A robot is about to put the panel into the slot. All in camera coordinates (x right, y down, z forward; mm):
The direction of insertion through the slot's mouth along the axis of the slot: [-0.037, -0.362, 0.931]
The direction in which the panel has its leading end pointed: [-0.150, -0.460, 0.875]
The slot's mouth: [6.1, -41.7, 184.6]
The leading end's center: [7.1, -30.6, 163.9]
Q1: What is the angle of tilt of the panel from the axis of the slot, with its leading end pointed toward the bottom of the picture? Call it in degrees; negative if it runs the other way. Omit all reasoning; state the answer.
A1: -6
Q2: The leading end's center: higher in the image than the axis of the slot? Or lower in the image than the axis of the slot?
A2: Lower
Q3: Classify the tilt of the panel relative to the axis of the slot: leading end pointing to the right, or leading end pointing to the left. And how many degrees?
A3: Left, 7°
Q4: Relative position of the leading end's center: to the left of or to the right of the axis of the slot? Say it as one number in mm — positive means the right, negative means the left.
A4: 0
